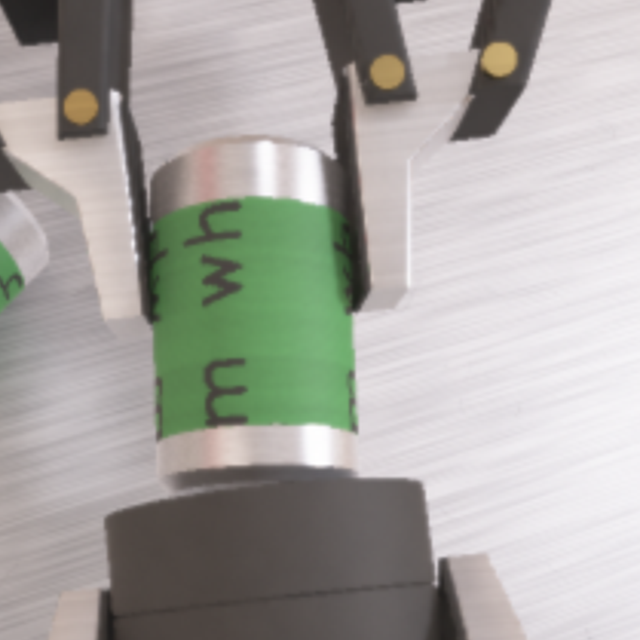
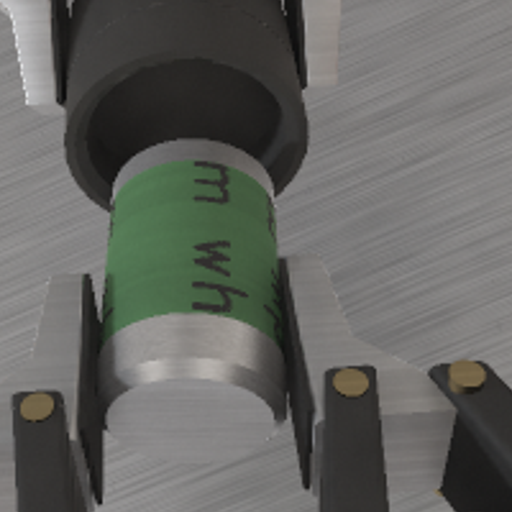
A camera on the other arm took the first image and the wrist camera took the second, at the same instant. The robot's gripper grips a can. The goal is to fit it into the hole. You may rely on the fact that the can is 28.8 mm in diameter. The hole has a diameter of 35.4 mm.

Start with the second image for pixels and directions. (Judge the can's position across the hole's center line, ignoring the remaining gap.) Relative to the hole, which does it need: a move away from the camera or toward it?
toward

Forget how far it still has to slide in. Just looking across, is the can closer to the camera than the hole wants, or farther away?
farther away

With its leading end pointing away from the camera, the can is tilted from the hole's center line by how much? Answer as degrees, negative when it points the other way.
-0.3

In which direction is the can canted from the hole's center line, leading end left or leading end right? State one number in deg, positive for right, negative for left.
4.2

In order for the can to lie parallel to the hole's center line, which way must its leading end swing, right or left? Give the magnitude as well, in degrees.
Left, 4.2°
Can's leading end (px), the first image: (258,492)
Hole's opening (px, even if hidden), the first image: (263,503)
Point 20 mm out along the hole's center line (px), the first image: (247,358)
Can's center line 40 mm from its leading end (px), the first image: (249,221)
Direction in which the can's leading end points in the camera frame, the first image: [0.03, 0.99, -0.12]
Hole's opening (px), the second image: (186,148)
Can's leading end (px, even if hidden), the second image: (193,189)
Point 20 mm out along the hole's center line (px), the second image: (194,232)
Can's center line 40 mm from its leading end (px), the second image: (190,379)
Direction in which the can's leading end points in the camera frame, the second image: [0.04, -0.75, 0.66]
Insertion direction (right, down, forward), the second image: [-0.04, -0.74, 0.67]
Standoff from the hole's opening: 2 mm
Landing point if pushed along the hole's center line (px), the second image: (192,180)
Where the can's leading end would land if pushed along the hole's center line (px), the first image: (260,509)
